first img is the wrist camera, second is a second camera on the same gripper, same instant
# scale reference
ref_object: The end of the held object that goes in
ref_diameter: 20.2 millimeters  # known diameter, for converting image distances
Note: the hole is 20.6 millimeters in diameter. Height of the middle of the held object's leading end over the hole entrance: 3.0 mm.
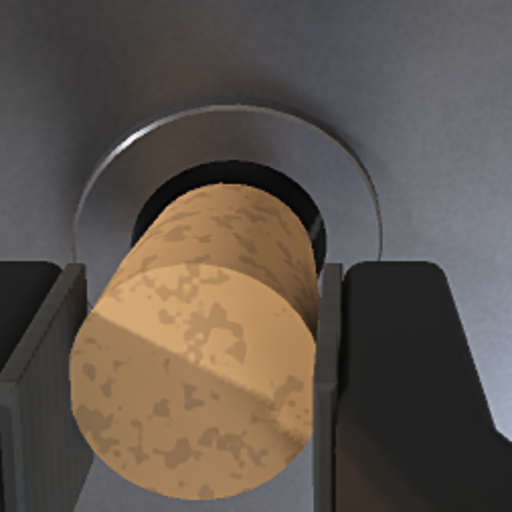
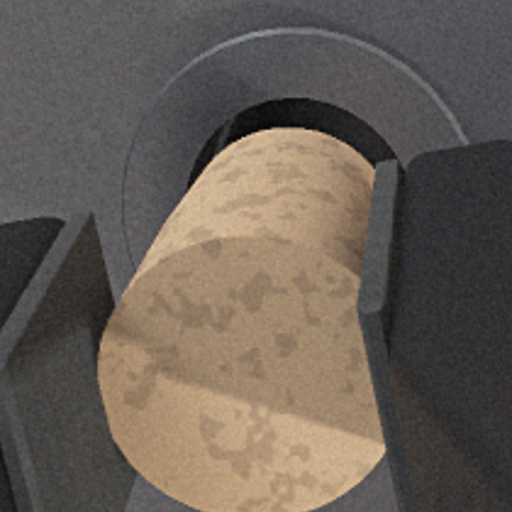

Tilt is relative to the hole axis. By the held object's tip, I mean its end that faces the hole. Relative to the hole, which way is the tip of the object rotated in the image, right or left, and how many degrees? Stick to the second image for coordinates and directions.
Left, 7.2 degrees
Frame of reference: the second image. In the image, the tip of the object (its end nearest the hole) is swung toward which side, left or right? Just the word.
left
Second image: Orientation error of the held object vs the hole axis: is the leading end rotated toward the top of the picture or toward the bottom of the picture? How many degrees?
up, 6.5°
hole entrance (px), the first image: (229, 247)
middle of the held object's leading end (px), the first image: (228, 264)
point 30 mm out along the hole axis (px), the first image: (224, 452)
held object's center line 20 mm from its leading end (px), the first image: (199, 368)
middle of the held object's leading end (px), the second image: (290, 225)
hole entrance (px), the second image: (298, 214)
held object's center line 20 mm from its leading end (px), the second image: (256, 360)
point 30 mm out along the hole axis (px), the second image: (188, 376)
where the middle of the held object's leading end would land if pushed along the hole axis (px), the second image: (299, 213)
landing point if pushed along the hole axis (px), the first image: (229, 248)
